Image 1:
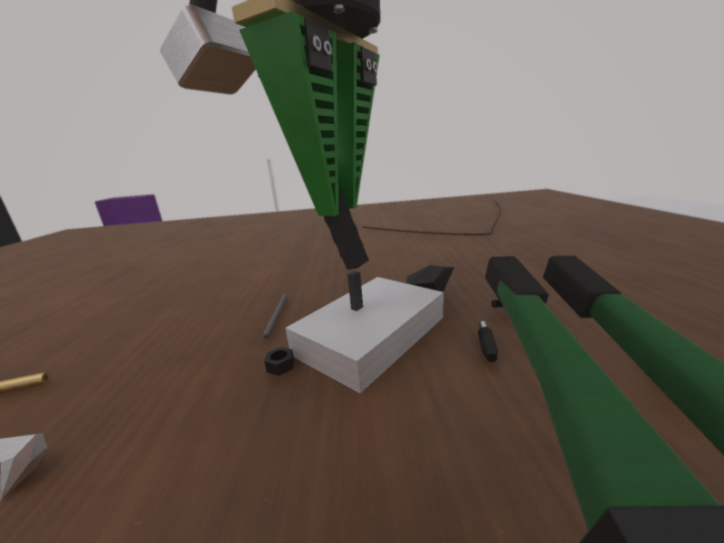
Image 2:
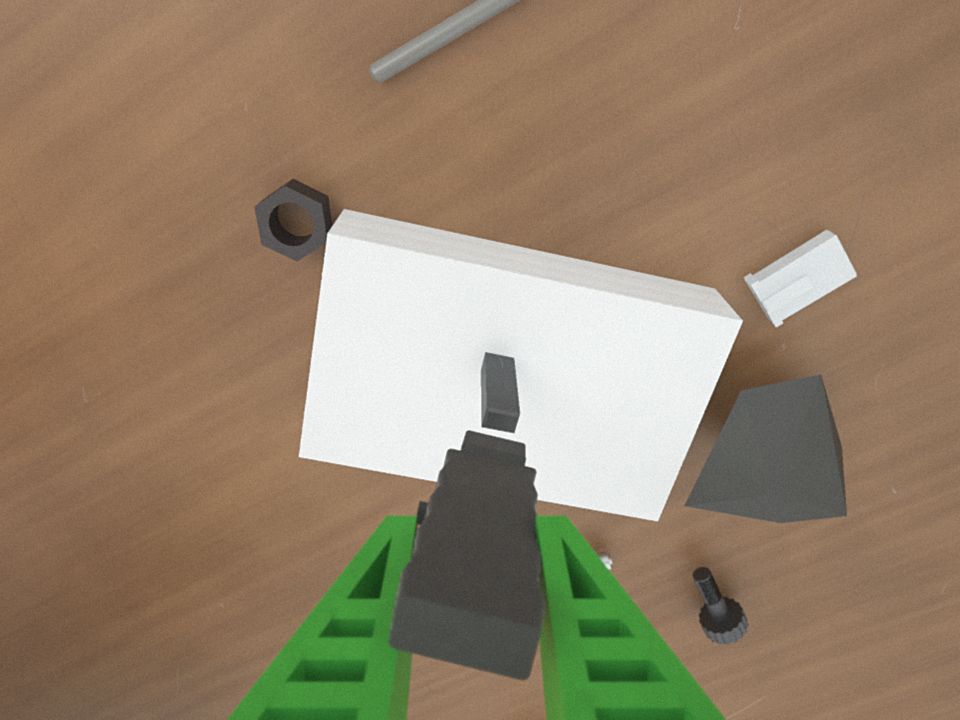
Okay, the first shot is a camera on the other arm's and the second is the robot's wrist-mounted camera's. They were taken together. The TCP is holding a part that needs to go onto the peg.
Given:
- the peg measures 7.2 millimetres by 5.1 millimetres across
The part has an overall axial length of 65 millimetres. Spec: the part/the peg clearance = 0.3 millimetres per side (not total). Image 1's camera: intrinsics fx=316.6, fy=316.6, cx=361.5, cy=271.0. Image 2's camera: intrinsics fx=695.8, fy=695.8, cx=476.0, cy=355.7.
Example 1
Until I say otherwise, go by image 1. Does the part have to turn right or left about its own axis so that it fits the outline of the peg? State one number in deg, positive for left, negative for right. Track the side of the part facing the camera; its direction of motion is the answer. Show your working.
Across its leading end, its midline runs from (351, 269) to (363, 261)
Matched to the peg, that would run from (351, 269) to (363, 261)
So it's rolled about 0°
=> 0
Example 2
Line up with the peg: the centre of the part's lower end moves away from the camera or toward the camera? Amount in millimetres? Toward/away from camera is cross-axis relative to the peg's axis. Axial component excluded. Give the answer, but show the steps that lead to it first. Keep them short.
Image 1: leading end at (358, 265), peg at (353, 272)
Image 2: leading end at (490, 460), peg at (500, 422)
Let g be the gap along the axis, d the offset away from image 1's camera, and s the offset to the right in image 1
s ≈ 3.2 mm
In image 1 it looks 4.5 mm out along the axis: 0.93 g + 0.36 d = 4.5
In image 2 it looks -2.5 mm across the axis (right is positive): 0.89 d + 0.45 s = -2.5
Solving: g = 6.6 mm, d = -4.4 mm
=> Away, 4.4 mm
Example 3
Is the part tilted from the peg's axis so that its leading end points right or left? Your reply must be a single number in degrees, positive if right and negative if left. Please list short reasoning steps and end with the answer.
Leading end at (358, 265)
30 mm back along its center line: (340, 221)
If it were straight, that would be at (354, 218)
The difference has a component of 14.3 px left
At about 1.64 px/mm, that's 14.3 / 1.64 = 8.7 mm
Its rear end leans asin(8.7 / 30) = 17° that way, so its leading end points right
=> 17
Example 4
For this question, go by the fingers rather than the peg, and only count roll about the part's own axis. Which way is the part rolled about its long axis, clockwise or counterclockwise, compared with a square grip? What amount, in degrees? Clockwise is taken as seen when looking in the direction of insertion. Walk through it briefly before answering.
Across its leading end, its midline runs from (351, 269) to (363, 261)
Square in the fingers, that would run from (353, 269) to (362, 261)
So it's rolled about 13° clockwise
=> Clockwise, 13°
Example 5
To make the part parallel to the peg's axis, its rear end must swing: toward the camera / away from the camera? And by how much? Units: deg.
Toward, 6°
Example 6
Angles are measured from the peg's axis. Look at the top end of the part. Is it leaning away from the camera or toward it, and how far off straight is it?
Away from the camera, 6 degrees
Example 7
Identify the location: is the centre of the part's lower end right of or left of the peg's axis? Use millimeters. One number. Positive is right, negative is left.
3.2
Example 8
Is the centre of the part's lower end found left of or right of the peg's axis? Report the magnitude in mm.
Right, 3.2 mm
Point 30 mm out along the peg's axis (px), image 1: (349, 228)
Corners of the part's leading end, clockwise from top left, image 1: (346, 270), (358, 261), (369, 260), (357, 268)
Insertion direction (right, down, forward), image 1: [0.08, 0.93, 0.36]
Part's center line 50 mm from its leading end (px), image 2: (473, 575)
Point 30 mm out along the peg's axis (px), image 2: (506, 516)
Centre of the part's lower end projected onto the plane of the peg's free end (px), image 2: (490, 442)
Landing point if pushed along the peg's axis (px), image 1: (358, 274)
